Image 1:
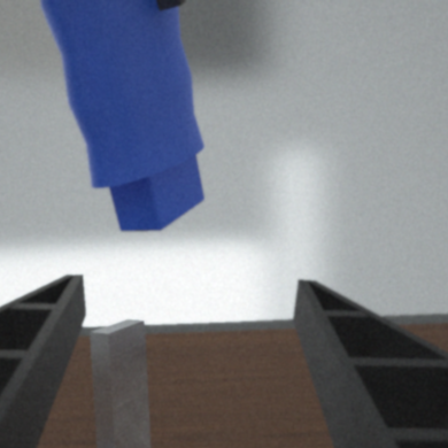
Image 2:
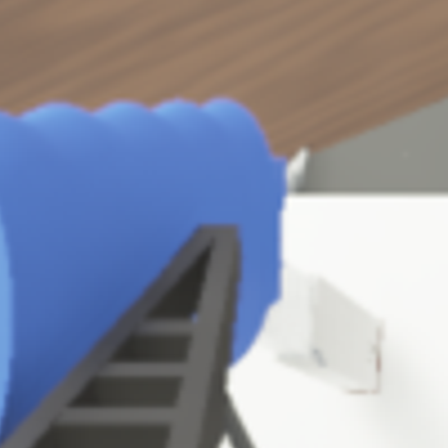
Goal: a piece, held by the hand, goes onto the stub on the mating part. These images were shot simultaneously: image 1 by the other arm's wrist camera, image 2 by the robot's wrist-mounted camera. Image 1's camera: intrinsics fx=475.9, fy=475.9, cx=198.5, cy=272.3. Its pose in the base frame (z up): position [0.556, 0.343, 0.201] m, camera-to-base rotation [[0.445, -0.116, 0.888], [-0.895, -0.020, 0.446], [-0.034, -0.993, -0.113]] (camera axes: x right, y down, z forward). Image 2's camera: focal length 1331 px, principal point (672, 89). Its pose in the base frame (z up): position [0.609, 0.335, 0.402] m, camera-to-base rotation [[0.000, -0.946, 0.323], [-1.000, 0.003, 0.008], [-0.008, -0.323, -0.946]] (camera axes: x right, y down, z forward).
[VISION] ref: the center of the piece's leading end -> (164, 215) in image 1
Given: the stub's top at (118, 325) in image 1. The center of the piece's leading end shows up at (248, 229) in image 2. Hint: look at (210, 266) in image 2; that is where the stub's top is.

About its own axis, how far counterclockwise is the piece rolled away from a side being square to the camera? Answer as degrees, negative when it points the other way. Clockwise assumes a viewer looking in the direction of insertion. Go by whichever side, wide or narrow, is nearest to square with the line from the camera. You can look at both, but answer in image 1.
-34.4
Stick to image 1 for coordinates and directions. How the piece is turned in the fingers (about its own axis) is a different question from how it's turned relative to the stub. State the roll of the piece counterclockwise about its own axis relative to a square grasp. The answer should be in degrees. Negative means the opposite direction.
-2.2
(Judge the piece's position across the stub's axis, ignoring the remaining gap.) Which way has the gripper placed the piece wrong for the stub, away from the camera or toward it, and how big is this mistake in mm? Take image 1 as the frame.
Toward the camera, 8.4 mm.
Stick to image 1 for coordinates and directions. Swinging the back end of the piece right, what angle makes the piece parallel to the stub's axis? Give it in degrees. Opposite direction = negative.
10.9
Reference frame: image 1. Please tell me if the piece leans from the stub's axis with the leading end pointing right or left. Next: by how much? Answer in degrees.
Right, 10.9°
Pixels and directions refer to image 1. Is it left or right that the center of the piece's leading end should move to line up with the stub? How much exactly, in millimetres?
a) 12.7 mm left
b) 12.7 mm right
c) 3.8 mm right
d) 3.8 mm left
a
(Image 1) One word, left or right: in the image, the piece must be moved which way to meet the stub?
left
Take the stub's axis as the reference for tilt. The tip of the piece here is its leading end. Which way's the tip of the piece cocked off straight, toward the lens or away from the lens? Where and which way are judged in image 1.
Away
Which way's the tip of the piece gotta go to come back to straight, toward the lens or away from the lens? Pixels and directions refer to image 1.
Toward
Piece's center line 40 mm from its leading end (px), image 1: (123, 31)
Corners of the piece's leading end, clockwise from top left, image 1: (119, 232), (167, 201), (206, 199), (161, 231)
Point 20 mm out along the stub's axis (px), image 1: (114, 249)
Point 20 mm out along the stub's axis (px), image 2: (168, 241)
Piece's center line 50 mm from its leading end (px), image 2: (102, 274)
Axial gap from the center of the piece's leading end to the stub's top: 28.1 mm
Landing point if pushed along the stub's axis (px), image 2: (298, 265)
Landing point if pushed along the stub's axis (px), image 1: (169, 329)
